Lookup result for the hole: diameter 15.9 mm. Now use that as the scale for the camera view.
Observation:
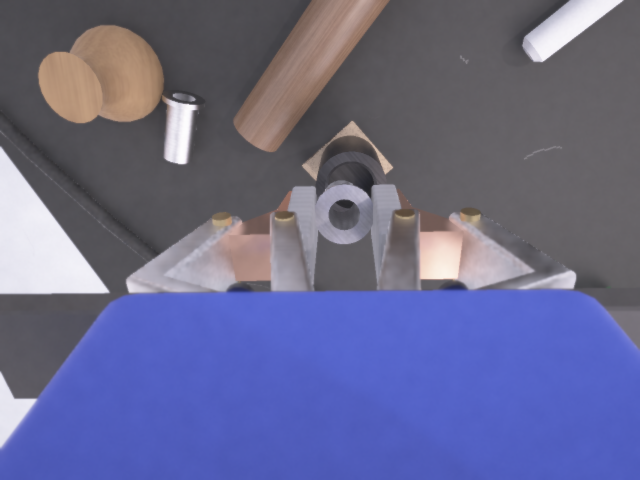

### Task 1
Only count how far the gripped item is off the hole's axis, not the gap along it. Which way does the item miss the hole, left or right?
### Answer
left
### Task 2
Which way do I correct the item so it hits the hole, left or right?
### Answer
right
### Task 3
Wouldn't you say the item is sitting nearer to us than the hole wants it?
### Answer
No
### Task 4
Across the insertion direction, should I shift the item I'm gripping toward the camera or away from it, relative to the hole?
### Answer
I should shift it toward the camera.
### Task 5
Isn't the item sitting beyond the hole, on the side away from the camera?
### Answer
Yes
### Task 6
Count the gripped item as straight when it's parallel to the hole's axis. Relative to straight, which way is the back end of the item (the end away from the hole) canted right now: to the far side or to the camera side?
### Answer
Camera side
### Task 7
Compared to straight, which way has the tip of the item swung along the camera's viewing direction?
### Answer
Away from the camera
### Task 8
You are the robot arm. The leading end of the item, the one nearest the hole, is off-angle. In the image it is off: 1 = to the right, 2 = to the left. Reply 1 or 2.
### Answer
2
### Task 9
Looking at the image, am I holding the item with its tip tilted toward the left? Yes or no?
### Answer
Yes
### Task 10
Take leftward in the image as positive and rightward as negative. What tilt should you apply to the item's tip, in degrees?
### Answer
-2.1°
